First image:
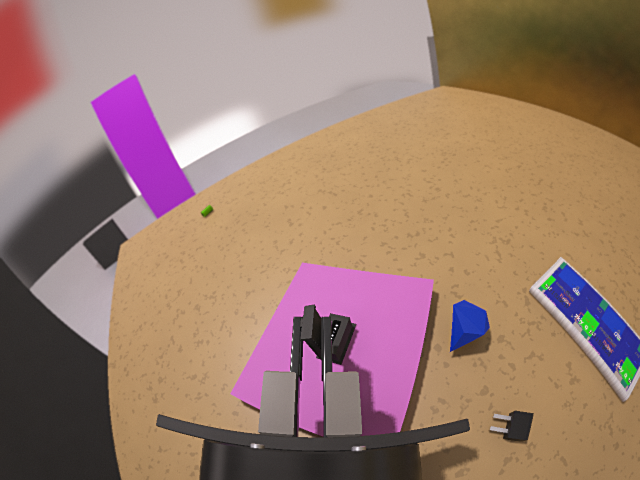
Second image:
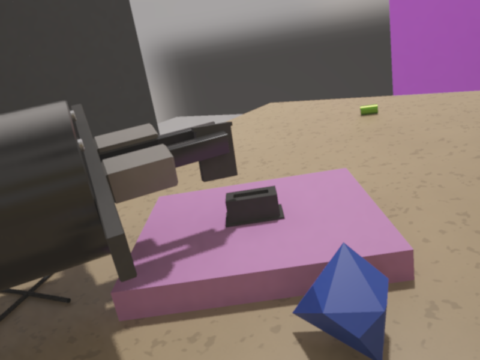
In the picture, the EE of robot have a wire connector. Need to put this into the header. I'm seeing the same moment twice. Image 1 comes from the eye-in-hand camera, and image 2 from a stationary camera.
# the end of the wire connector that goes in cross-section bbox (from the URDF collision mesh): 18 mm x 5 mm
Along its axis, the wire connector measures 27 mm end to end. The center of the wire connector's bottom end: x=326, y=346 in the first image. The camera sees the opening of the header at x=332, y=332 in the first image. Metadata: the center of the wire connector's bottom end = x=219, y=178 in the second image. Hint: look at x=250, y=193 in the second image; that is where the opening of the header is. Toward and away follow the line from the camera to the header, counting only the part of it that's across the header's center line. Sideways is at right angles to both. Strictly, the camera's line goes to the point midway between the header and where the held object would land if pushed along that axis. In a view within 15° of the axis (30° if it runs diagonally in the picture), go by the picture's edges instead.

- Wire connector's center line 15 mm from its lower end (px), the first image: x=316, y=333
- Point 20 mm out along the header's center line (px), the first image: x=325, y=317
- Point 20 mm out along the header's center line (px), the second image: x=244, y=156
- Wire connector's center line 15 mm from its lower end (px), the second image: x=215, y=148
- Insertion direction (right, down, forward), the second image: [0.16, 0.94, 0.32]
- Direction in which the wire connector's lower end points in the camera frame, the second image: [0.14, 0.97, 0.20]
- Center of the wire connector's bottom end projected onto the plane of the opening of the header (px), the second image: x=224, y=200
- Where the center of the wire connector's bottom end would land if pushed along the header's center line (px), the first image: x=330, y=354
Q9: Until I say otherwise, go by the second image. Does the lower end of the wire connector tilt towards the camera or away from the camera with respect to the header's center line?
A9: Towards
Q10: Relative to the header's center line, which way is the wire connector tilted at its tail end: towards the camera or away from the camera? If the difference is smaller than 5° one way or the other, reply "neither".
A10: Away
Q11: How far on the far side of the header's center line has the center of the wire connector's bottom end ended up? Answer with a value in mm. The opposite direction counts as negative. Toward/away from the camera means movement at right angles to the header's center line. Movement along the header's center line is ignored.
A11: -3.3
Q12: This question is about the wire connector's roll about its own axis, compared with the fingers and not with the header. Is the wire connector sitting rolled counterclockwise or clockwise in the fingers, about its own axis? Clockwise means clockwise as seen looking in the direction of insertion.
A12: Clockwise
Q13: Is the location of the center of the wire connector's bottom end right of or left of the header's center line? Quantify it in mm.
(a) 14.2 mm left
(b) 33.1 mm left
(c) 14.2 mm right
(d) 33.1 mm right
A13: a
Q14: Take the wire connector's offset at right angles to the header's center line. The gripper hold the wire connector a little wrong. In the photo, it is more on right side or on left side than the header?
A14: Left side
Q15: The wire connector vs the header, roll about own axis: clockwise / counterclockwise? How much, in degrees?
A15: 20.3° counterclockwise
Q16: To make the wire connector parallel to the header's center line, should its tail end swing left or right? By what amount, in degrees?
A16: 1.7° left
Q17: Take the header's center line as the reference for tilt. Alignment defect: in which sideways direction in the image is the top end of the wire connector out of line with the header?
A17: Right
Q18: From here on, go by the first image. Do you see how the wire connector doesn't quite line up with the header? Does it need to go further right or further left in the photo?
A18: It needs to go further right.
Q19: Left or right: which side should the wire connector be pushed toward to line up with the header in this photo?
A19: right
